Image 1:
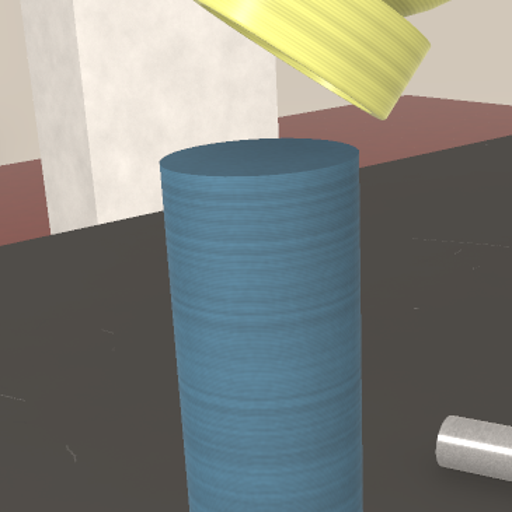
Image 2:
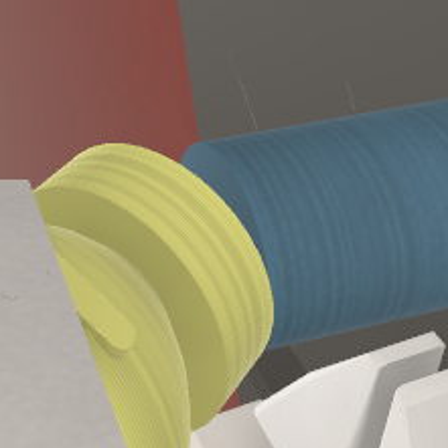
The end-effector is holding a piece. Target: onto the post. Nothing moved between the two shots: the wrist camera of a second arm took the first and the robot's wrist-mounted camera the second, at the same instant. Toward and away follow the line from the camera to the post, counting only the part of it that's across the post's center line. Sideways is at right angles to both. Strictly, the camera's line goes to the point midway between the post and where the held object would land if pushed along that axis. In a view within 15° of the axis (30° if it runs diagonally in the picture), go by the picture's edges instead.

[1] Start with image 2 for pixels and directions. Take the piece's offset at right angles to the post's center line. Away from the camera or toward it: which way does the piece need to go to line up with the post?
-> away
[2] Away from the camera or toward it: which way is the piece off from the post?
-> toward
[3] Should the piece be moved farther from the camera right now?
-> Yes
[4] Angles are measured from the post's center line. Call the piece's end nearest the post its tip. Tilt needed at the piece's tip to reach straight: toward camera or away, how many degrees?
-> Toward, 26.5°
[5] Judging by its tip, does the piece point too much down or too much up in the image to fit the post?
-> up
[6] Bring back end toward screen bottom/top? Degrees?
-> Toward screen top, 23.5°
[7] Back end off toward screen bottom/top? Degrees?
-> Toward screen bottom, 23.5°
